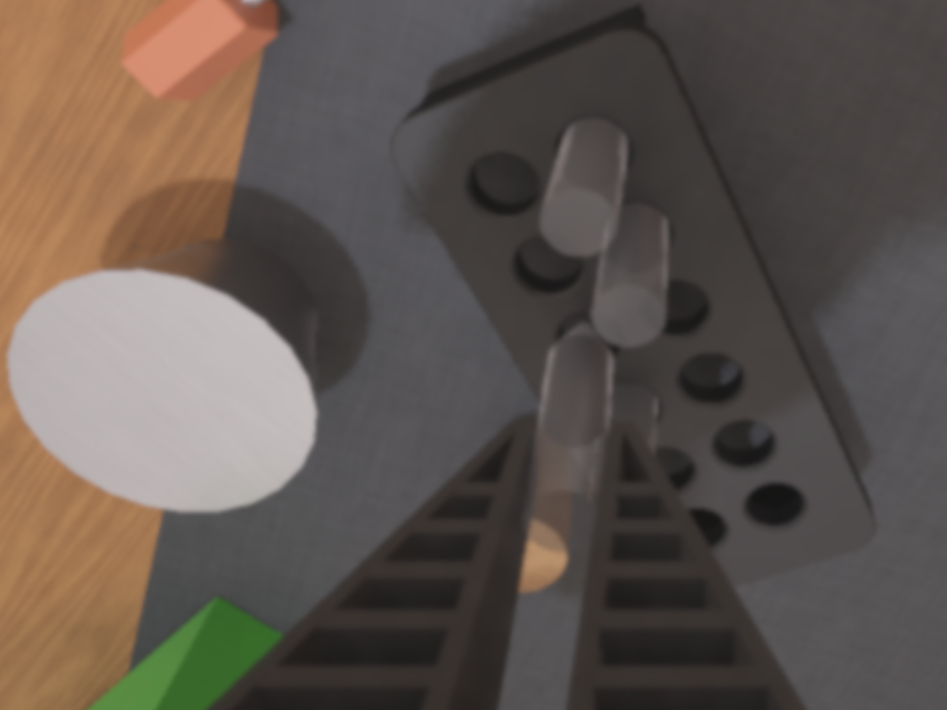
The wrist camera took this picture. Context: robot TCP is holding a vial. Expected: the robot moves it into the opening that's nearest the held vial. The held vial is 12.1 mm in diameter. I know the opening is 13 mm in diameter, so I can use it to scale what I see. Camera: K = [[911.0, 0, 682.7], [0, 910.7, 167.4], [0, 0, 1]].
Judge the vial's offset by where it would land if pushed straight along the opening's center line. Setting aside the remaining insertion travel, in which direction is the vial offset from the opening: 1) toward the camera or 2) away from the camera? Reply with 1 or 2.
1

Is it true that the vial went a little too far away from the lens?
No

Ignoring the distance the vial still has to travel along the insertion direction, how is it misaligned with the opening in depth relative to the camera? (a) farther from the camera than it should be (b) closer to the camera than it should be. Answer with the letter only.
b

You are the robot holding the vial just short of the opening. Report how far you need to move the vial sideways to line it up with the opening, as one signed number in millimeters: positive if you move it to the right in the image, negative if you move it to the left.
+2 mm

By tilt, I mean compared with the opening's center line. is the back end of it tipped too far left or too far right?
right
